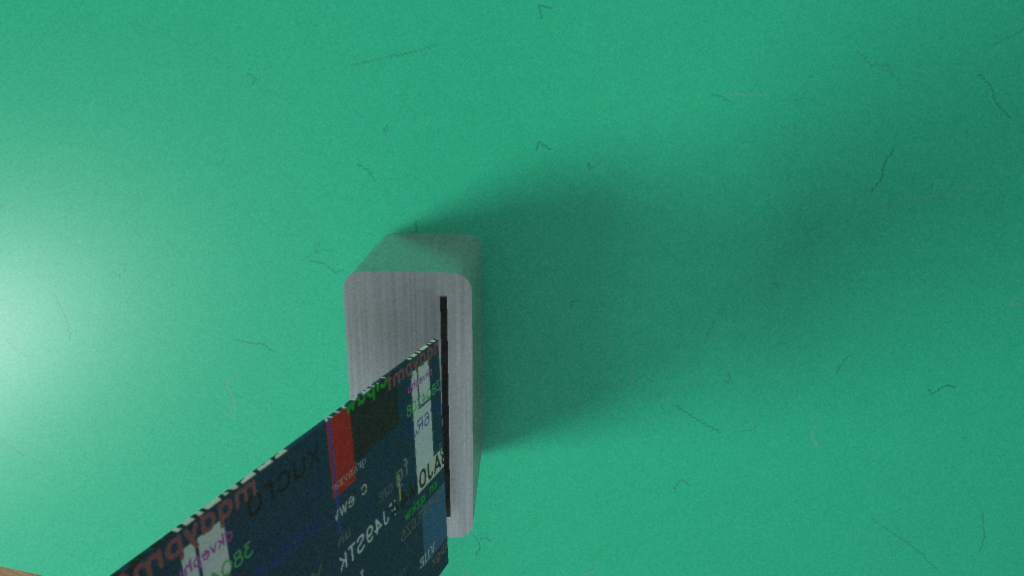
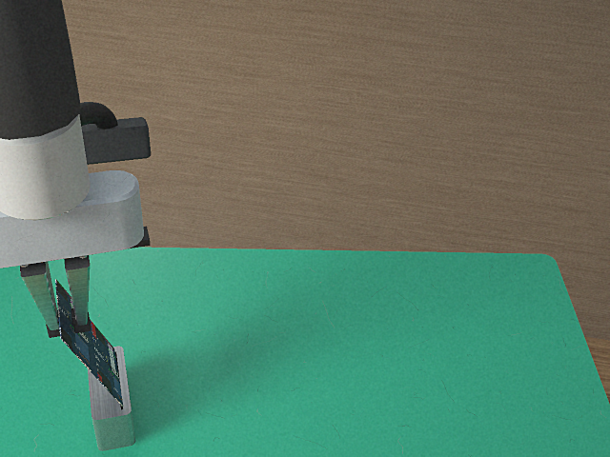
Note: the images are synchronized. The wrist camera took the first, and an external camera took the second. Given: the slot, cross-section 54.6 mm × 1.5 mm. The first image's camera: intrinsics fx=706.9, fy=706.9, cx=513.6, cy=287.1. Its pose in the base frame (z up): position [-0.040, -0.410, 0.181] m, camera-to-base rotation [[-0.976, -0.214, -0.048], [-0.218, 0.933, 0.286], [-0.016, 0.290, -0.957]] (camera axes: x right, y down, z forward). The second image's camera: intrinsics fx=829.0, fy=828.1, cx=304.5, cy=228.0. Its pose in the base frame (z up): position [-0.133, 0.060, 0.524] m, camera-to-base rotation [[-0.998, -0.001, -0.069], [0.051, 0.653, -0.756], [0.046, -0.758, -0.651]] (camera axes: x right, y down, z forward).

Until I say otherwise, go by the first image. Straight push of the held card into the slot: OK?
Not yet. Swing the held card's rear end 20° to the right and 6° nearer to the camera, pivoting on its tip. Shift the held card 1.4 mm to the left and 5.1 mm nearer to the camera. Then push it straight in.
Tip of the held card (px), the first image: (442,456)
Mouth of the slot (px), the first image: (445,412)
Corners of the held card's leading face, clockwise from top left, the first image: (435,344), (439,344), (448,557), (445,556)
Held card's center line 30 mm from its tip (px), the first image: (363,539)
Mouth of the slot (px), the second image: (118,379)
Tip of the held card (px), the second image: (118,376)
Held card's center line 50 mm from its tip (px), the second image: (84,338)
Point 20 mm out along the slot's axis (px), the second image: (115,361)
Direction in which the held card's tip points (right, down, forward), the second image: [0.30, 0.65, 0.70]
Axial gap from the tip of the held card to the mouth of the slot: 9.6 mm
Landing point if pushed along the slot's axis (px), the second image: (119,385)
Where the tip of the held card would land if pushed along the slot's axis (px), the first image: (447,434)
